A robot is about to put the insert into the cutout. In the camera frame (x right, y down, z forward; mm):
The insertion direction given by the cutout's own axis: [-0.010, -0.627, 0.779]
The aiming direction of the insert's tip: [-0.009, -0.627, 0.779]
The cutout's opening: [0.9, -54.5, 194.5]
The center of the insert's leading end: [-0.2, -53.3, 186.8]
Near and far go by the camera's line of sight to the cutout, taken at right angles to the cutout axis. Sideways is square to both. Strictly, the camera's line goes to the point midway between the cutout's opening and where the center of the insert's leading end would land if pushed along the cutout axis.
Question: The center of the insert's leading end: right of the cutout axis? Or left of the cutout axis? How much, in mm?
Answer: 1 mm left
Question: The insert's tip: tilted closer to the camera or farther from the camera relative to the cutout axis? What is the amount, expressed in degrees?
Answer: 0.0°
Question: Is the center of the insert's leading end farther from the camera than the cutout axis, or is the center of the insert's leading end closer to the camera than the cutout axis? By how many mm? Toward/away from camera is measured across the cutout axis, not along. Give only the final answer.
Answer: 4 mm closer
